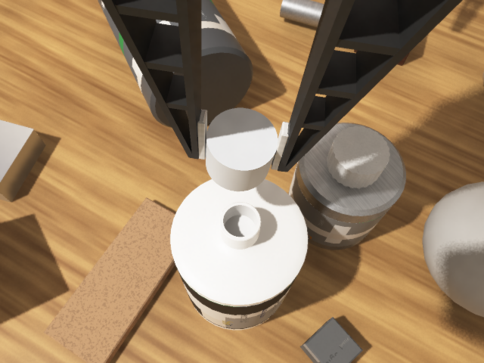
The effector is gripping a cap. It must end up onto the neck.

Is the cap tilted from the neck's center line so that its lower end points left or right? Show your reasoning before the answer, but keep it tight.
Lower end at (237, 162)
10 mm back along its center line: (240, 147)
If it were straight, that would be at (238, 145)
The difference has a component of 2.5 px right
At about 3.38 px/mm, that's 2.5 / 3.38 = 0.7 mm
Its top leans asin(0.7 / 10) = 4° that way, so its lower end points left
Answer: left
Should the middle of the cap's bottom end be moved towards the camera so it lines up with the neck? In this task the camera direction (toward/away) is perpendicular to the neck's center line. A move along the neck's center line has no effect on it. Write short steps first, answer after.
Lower end at (237, 162), neck at (240, 220)
Gap along the axis ≈ 14.8 mm
Pushed straight on, it lands at (236, 183)
Its miss has a component of 37.0 px away from the camera
Scale that way ≈ 2.67 px/mm
Offset = 37.0 / 2.67 = 13.9 mm
Answer: yes
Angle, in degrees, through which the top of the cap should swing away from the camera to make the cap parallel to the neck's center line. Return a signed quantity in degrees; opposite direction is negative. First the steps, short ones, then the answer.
If it were straight, the cap would be seen about 30° from end-on
It's seen about 27° from end-on
Its top leans 30 - 27 = 3° towards the camera, so its lower end points away from the camera
Answer: 3
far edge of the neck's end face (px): (241, 201)
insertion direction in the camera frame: [-0.03, 0.46, 0.89]
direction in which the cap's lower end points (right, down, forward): [-0.10, 0.40, 0.91]
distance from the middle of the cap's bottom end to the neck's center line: 14.0 mm
